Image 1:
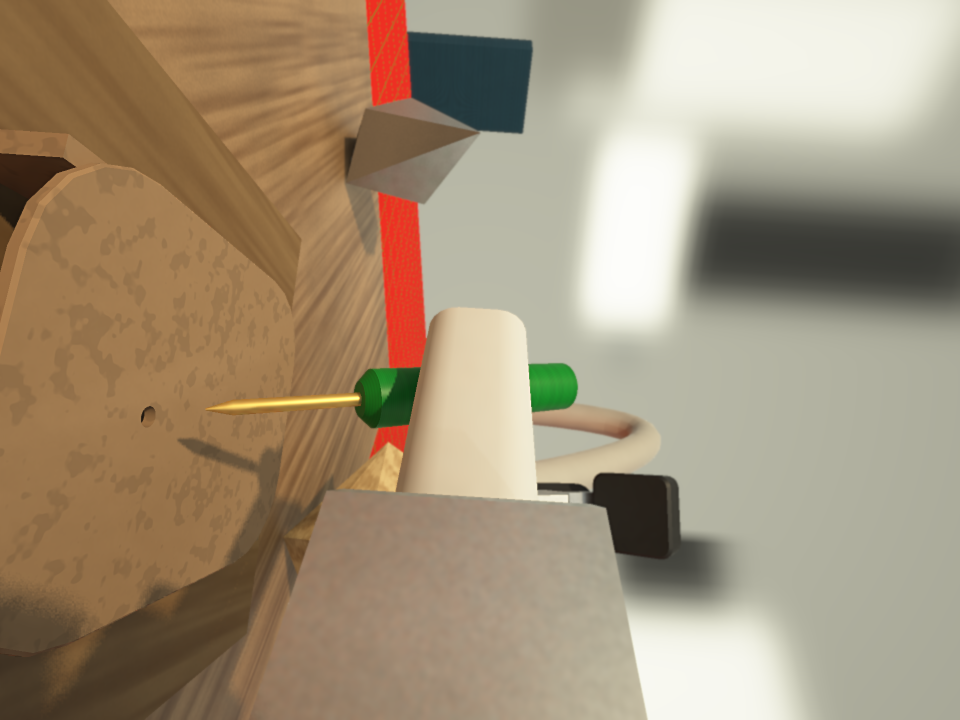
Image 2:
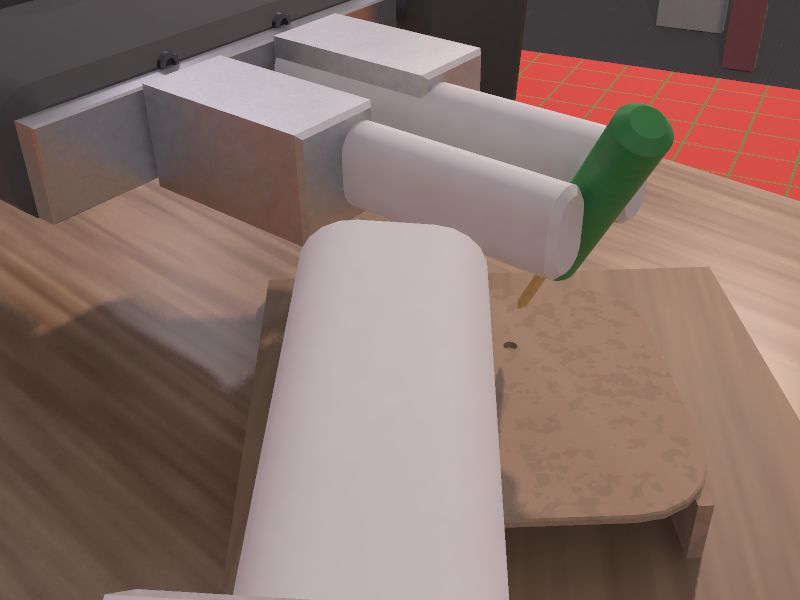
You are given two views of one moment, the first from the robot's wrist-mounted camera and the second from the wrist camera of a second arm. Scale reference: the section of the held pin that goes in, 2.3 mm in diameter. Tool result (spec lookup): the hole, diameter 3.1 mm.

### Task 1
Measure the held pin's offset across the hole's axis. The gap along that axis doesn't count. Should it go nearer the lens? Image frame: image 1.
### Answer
No

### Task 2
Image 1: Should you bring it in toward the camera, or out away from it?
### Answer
Out away from it

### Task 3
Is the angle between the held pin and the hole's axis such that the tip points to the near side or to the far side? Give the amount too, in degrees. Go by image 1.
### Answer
32° to the near side

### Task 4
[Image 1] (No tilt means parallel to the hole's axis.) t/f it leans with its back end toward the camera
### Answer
false

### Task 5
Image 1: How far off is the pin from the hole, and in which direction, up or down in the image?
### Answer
1.6 mm up

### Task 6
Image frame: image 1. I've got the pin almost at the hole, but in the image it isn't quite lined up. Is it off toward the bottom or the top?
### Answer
top

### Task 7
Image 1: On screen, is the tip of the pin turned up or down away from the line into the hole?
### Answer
down
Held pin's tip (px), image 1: [205, 409]
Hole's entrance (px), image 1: [148, 416]
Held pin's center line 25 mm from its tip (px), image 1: [374, 398]
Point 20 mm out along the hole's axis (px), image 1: [286, 425]
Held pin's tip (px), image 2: [518, 308]
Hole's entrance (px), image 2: [510, 345]
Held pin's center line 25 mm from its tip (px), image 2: [554, 256]
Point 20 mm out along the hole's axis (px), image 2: [515, 270]
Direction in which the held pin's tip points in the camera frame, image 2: [-0.18, 0.42, 0.89]
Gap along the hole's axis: 8.9 mm
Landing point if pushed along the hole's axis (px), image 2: [515, 341]
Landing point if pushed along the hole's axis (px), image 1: [142, 405]

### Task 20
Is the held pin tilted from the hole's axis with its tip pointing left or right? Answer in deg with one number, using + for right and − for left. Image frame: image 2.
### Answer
-15

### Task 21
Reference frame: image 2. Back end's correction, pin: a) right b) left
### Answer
b
